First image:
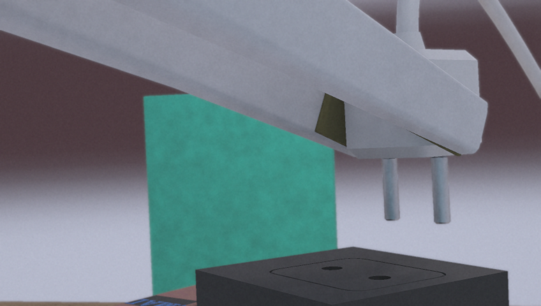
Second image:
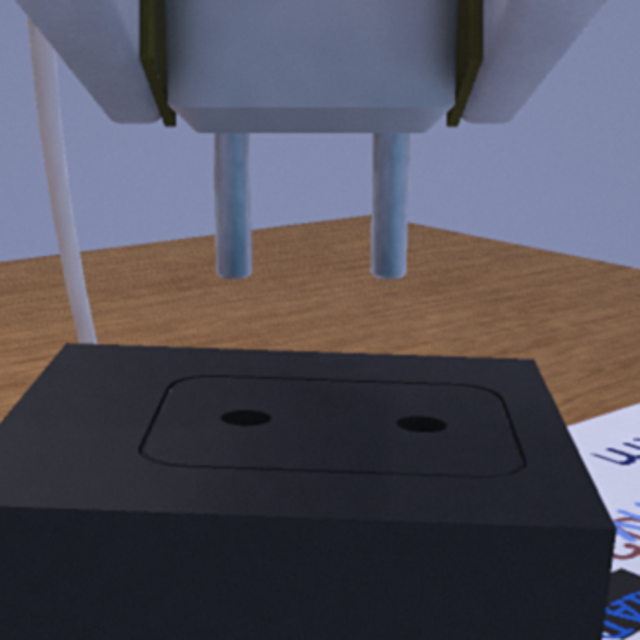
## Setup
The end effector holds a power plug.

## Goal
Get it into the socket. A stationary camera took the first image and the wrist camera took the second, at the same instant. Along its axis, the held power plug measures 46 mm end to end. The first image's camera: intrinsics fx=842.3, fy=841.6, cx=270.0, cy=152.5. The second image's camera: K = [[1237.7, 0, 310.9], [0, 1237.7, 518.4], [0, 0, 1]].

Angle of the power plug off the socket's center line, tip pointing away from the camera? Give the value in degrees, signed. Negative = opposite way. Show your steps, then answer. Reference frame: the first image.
If it were straight, the power plug would be seen about 83° from end-on
It's seen about 84° from end-on
Its back end leans 84 - 83 = 1° further from the camera, so its tip points nearer to the camera
Final answer: -1
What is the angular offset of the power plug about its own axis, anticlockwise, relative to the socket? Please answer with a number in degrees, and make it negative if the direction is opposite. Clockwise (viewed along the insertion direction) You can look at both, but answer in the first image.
2
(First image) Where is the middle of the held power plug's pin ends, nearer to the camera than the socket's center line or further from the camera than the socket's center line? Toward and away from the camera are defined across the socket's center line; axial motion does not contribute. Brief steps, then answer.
The first image: tip at (416, 221), socket at (354, 272)
The second image: tip at (311, 276), socket at (333, 421)
Let g be the gap along the axis, d the offset away from the first image's camera, and s the offset to the right in the first image
s ≈ 16.5 mm
In the first image it looks 13.4 mm out along the axis: 0.98 g + 0.18 d - 0.01 s = 13.4
In the second image it looks -3.4 mm across the axis (right is positive): -0.75 d + 0.66 s = -3.4
Solving: g = 10.3 mm, d = 19.1 mm
Final answer: Further
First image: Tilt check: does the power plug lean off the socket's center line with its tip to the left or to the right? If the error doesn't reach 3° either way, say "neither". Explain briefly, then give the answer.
Tip at (416, 221)
20 mm back along its center line: (412, 148)
If it were straight, that would be at (414, 148)
The difference has a component of 1.3 px to the left
At about 3.72 px/mm, that's 1.3 / 3.72 = 0.3 mm
Its back end leans asin(0.3 / 20) = 1° that way, so its tip points to the right
Final answer: neither
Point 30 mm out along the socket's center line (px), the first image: (350, 154)
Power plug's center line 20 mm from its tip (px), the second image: (311, 106)
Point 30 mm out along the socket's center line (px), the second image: (344, 131)
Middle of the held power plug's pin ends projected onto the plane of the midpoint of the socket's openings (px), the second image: (309, 357)
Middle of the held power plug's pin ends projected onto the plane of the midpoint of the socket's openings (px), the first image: (417, 259)
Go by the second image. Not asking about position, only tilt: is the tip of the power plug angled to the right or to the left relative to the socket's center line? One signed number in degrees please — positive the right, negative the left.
2
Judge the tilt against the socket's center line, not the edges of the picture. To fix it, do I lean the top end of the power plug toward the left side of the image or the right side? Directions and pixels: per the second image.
Right side
